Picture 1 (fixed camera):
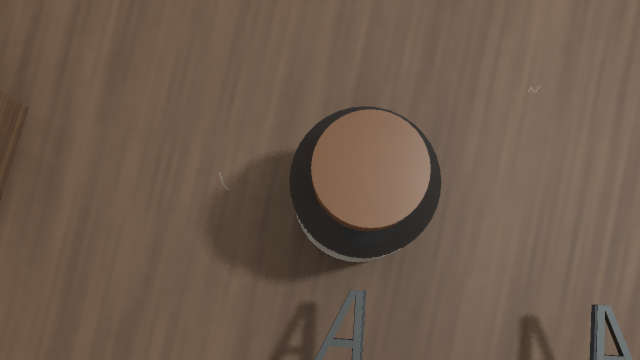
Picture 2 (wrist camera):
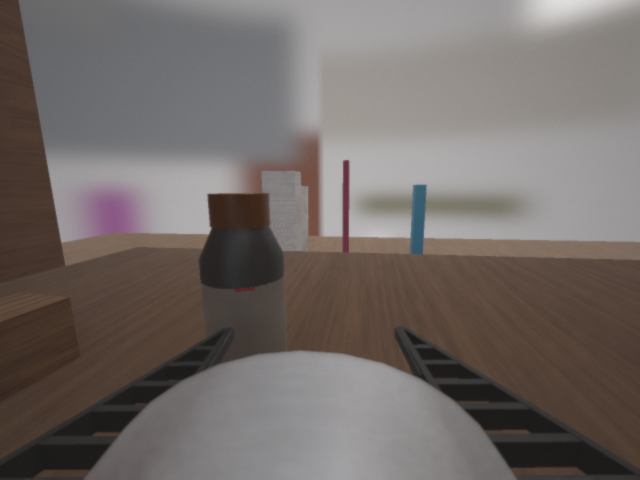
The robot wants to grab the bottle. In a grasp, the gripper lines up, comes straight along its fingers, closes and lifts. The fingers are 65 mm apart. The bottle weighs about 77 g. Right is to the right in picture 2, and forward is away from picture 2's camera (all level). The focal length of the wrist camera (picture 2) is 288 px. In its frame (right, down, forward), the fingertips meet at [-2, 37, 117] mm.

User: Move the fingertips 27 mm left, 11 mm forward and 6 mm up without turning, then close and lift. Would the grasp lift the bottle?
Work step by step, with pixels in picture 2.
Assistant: Open fingertips: [179, 307] and [326, 306]
Their height above the table: 51 mm
Way in: clear.
The fingers overlap it by 2 mm from their tips.
They only catch its edge, so the first finger pushes it aside.
Answer: No.

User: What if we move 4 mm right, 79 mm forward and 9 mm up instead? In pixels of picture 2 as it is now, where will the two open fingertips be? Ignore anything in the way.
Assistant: [274, 261] and [371, 260]

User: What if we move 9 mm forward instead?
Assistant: [240, 322] and [389, 321]

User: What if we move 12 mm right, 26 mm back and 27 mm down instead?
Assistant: [252, 445] and [446, 444]
